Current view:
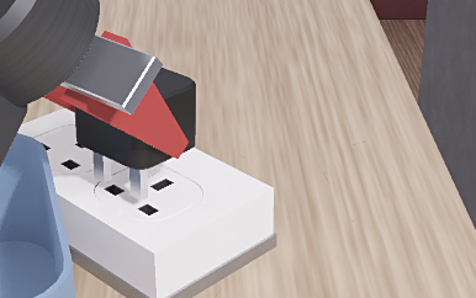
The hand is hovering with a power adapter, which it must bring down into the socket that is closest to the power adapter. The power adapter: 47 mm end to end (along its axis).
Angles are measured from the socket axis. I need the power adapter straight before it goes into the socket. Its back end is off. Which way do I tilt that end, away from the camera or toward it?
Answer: Toward the camera.
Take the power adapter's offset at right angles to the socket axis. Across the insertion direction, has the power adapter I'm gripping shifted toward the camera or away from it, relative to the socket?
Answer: It has shifted away from the camera.
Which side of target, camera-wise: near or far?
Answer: Far.
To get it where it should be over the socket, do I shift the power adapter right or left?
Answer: right
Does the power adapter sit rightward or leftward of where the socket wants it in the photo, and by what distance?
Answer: Leftward, 4.4 mm
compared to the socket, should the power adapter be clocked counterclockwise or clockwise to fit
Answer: clockwise
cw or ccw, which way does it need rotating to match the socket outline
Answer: cw
